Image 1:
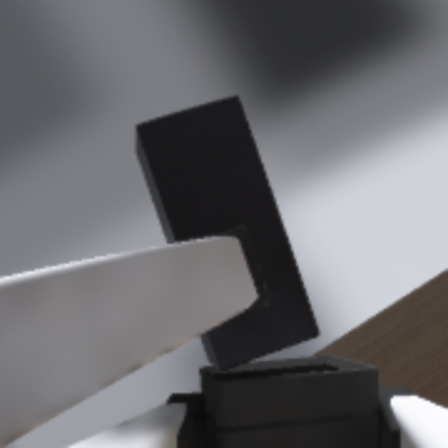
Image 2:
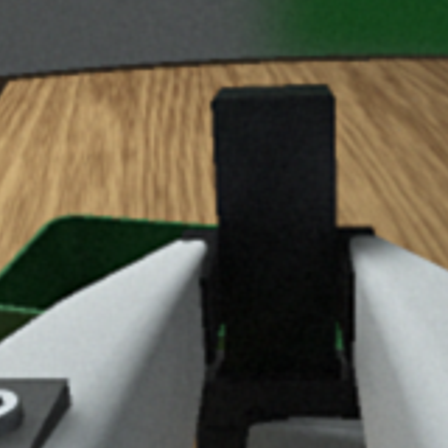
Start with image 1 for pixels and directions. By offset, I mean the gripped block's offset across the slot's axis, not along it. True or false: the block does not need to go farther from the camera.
False
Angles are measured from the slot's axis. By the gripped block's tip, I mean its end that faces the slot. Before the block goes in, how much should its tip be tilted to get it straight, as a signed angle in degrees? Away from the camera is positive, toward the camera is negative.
-2°
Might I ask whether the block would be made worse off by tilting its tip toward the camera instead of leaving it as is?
No
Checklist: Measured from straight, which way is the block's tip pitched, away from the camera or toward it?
The tip is pitched 2° away from the camera.
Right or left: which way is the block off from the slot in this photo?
It's off to the left.
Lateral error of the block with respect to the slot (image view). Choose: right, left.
Left
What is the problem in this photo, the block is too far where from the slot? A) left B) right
A
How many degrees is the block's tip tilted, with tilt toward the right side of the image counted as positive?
15°
